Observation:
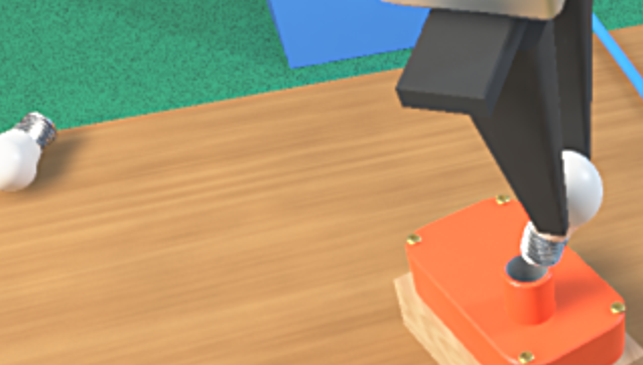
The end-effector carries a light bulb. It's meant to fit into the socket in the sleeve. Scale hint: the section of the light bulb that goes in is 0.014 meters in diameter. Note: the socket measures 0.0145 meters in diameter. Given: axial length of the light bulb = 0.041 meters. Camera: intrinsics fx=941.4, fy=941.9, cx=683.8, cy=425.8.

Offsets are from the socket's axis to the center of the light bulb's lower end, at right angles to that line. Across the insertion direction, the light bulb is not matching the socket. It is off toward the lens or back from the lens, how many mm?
Toward the lens, 1.9 mm.
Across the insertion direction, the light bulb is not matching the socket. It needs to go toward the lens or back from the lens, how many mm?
Back from the lens, 1.9 mm.
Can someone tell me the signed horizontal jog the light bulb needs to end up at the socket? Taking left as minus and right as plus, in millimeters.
-4.8 mm
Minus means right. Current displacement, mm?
-4.8 mm
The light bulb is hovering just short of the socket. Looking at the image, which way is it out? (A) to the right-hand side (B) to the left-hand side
A
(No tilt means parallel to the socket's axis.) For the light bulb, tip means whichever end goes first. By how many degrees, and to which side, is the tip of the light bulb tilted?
17.1° to the left
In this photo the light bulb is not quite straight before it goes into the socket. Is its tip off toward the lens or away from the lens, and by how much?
Away from the lens, 6.9°
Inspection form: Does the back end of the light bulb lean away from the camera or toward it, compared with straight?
The back end leans 6.9° toward the camera.
